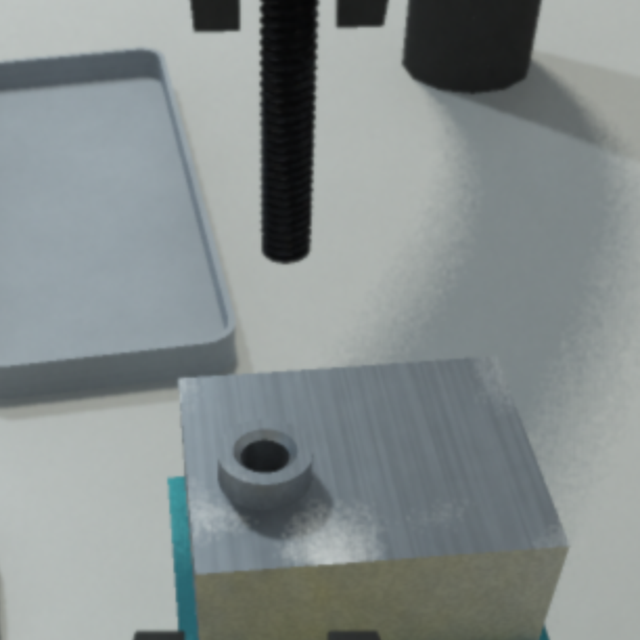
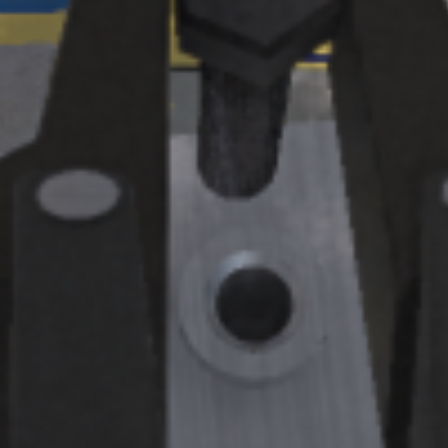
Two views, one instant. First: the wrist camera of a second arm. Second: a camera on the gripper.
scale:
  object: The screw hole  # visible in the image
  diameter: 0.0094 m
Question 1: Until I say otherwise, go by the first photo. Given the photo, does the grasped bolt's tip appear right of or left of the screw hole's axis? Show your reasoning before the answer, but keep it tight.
Tip at (285, 250), screw hole at (265, 450)
Gap along the axis ≈ 44.1 mm
Pushed straight in, it lands at (280, 462)
Its miss has a component of 15.1 px right
Scale that way ≈ 5.3 px/mm
Offset = 15.1 / 5.3 = 2.8 mm
Answer: Right

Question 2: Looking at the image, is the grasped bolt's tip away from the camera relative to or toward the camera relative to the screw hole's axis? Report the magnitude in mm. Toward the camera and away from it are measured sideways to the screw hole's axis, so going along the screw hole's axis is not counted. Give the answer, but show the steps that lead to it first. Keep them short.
The first photo: tip at (285, 250), screw hole at (265, 450)
The second photo: tip at (237, 163), screw hole at (254, 301)
Let g be the gap along the axis, d the offset away from the first photo's camera, and s the offset to the right in the first photo
s ≈ 2.8 mm
In the first photo it looks 30.8 mm out along the axis: 0.74 g + 0.67 d - 0.01 s = 30.8
In the second photo it looks 13.0 mm out along the axis: 0.23 g - 0.97 d - 0.1 s = 13.0
Solving: g = 44.5 mm, d = -3.1 mm
Answer: 3.1 mm toward

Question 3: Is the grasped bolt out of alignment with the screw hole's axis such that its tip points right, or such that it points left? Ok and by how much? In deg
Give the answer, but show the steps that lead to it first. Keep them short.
Tip at (285, 250)
30 mm back along its center line: (288, 50)
If it were straight, that would be at (291, 50)
The difference has a component of 2.9 px left
At about 7.43 px/mm, that's 2.9 / 7.43 = 0.4 mm
Its upper end leans asin(0.4 / 30) = 1° that way, so its tip points right
Answer: 1 deg right

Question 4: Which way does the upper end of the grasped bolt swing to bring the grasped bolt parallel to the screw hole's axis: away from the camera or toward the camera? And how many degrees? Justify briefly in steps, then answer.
If it were straight, the grasped bolt would be seen about 58° from end-on
It's seen about 58° from end-on
Its upper end leans 58 - 58 = 0°
Answer: 0 deg
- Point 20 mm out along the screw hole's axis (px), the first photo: (266, 364)
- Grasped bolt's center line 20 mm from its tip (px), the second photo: (243, 93)
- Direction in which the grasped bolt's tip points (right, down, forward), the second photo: [0.00, 0.44, 0.90]
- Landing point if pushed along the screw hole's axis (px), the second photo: (231, 275)

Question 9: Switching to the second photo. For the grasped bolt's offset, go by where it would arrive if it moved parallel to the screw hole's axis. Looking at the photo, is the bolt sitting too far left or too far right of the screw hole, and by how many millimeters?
Too far left, 2.8 mm

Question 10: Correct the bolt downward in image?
Yes

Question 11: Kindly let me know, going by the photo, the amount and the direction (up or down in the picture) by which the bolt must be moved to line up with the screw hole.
Down, 3.1 mm
